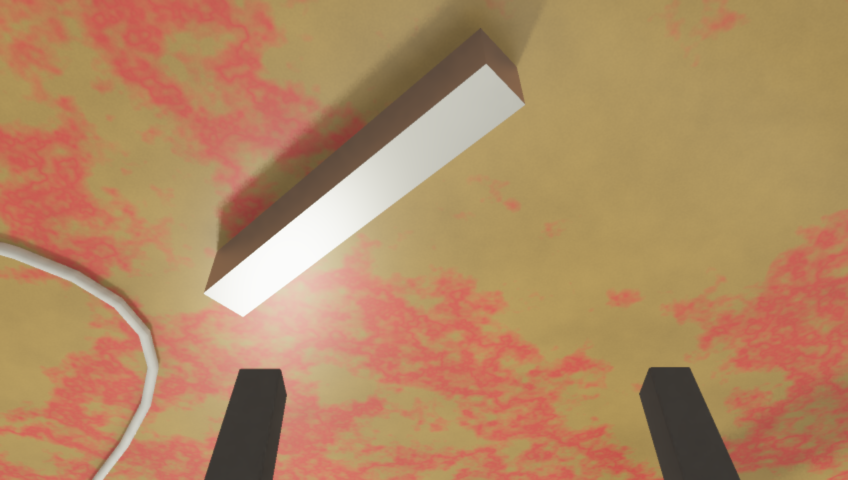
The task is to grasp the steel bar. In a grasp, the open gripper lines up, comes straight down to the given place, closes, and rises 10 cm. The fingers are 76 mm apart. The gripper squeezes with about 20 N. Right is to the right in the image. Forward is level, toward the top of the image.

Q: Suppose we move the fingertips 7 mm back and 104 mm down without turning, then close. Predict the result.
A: It swings in the fingers, since they grip too far from its center of mass.

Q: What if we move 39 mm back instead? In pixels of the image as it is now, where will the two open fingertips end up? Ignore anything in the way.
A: [306, 476] and [609, 474]

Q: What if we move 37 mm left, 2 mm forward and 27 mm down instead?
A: [141, 282] and [461, 281]

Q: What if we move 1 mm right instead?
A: [290, 382] and [649, 381]

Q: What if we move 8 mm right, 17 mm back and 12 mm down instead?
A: [334, 383] and [649, 382]
